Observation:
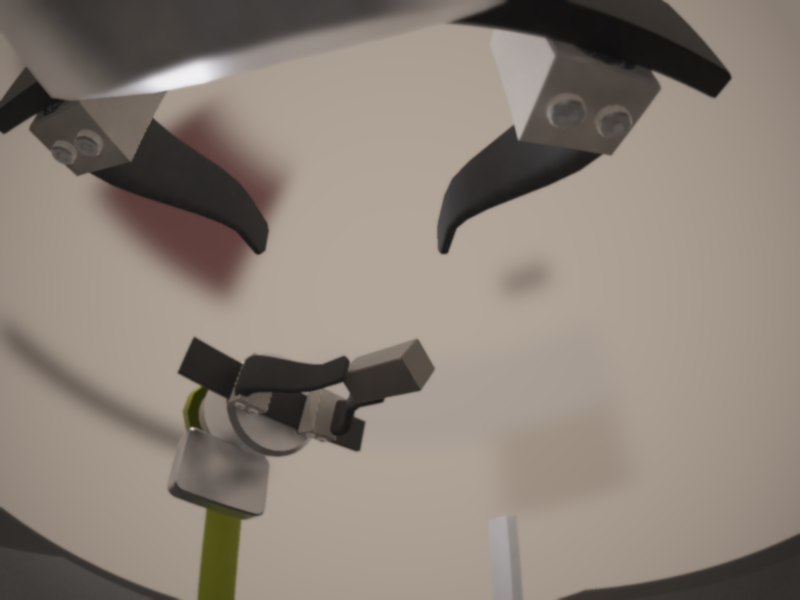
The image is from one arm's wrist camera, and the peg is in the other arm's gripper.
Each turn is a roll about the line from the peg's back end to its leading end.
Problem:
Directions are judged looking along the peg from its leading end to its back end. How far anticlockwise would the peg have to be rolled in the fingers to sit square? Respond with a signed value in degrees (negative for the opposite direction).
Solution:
31
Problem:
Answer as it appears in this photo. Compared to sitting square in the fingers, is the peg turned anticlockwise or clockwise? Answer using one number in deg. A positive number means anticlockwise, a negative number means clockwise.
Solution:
-31
